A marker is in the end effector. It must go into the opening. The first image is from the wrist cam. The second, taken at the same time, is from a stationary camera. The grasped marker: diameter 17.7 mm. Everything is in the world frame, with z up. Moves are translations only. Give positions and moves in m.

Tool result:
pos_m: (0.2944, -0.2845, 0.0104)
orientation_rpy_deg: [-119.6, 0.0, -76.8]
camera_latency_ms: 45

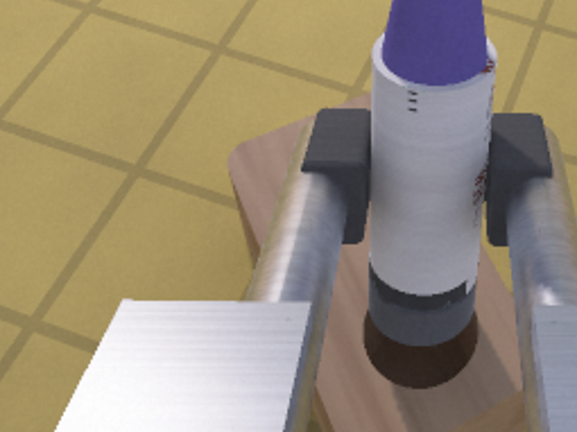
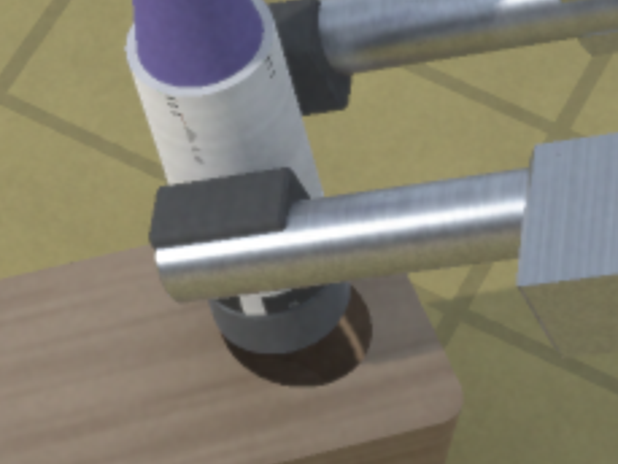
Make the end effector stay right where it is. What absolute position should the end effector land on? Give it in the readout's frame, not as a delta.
(0.2944, -0.2845, 0.0104)
